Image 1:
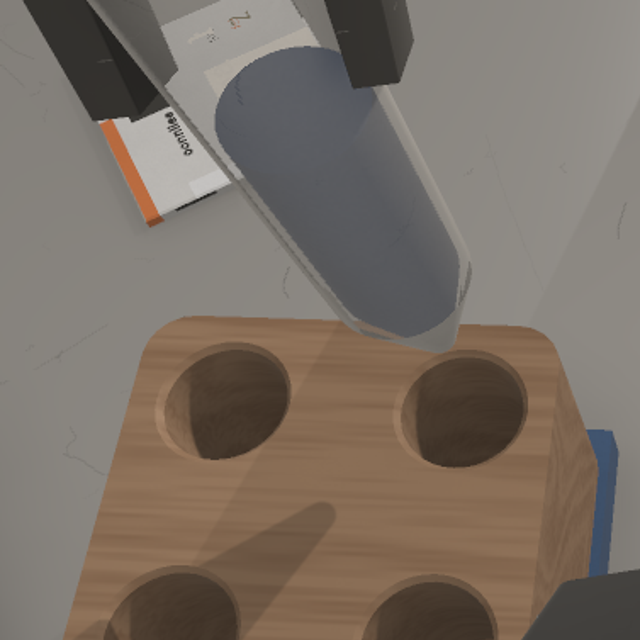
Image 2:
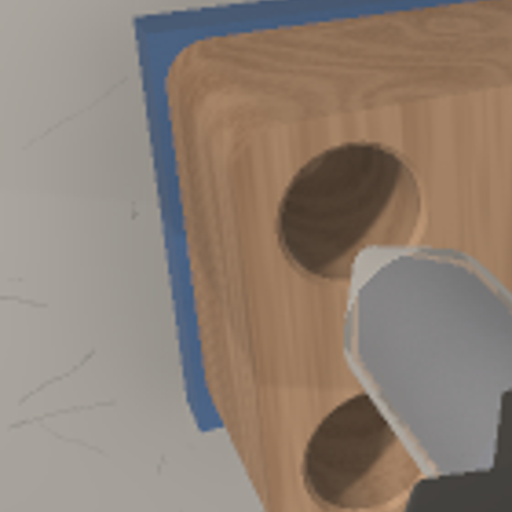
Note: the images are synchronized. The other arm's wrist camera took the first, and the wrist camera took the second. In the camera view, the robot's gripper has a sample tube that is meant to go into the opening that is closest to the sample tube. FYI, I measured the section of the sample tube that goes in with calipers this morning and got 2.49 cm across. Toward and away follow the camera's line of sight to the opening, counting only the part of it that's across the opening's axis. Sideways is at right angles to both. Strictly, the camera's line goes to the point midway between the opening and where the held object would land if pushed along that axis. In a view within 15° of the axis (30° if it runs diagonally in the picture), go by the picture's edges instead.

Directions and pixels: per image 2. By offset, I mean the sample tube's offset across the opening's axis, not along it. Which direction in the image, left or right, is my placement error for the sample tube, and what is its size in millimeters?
Left, 4 mm
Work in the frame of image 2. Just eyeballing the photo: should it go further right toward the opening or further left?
It should go further right.
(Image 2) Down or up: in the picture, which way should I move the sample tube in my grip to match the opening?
down
